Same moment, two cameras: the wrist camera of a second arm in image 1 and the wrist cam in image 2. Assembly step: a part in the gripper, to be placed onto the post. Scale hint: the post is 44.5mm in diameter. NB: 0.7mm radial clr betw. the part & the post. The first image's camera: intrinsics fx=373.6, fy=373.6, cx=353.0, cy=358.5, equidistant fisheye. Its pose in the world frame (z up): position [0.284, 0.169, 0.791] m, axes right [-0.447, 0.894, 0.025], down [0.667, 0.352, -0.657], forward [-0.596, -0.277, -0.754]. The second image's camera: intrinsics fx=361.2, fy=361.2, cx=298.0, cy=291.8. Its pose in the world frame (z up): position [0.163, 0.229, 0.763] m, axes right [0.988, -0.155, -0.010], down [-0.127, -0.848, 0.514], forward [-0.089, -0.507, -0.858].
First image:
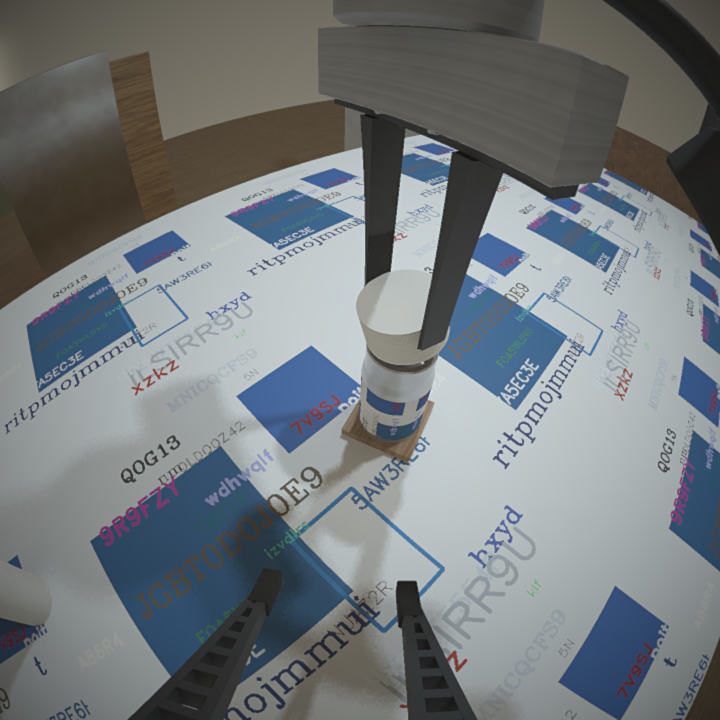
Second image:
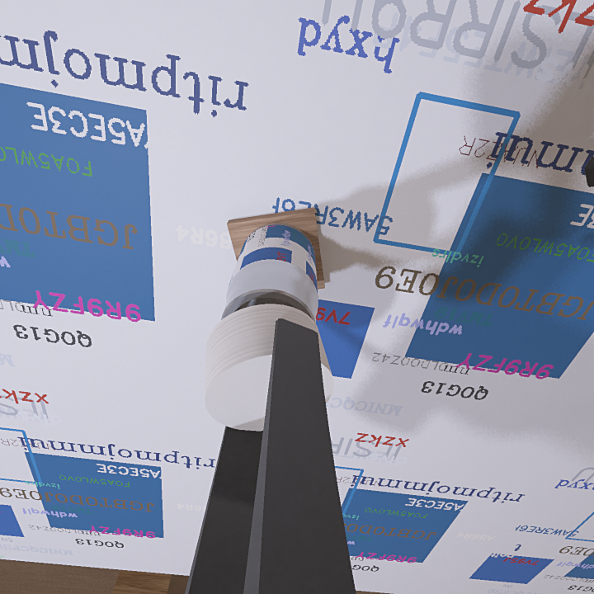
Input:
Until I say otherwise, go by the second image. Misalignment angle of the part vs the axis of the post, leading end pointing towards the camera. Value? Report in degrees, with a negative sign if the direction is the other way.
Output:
8
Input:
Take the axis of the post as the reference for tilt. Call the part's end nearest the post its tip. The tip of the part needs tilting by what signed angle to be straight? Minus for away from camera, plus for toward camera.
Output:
-8°
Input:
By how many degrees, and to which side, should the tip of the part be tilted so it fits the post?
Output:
12° to the right
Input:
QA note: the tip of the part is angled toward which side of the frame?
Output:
Left
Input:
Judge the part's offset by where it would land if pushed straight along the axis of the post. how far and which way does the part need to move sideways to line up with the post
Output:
1.0 mm right
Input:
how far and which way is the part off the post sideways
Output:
1.0 mm left
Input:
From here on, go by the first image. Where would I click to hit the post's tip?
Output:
[403, 344]
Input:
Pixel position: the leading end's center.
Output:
[407, 331]
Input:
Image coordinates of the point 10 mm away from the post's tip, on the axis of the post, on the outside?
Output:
[405, 333]
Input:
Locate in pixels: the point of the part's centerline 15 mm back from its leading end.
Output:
[403, 313]
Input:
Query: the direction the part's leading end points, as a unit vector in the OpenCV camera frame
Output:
[0.22, 0.60, 0.77]
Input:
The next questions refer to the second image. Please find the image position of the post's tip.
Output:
[268, 331]
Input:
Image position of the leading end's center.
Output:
[264, 345]
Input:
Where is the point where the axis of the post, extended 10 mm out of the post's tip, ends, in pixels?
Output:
[266, 344]
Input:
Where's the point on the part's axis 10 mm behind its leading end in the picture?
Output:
[266, 363]
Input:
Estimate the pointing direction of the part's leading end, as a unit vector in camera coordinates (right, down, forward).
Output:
[-0.18, -0.64, 0.74]
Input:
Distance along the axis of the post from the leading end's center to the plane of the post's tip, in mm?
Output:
11.1 mm
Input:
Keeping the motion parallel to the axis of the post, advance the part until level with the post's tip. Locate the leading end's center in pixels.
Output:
[266, 330]
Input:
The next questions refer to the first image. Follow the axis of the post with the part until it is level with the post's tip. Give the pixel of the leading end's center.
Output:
[404, 344]
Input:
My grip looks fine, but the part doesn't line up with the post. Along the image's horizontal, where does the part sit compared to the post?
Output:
To the right of it.
